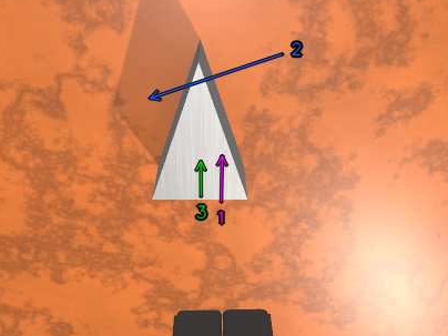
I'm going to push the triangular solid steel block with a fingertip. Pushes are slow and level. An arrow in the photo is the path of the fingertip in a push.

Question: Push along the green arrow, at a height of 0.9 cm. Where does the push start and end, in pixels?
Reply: From (201, 196) to (200, 161)

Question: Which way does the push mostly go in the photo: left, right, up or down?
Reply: up

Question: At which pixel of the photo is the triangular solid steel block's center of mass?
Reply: (200, 142)

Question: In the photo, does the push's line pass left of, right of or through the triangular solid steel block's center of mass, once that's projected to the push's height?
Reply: Through it

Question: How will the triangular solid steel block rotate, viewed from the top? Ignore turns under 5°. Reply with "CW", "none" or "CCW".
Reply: none
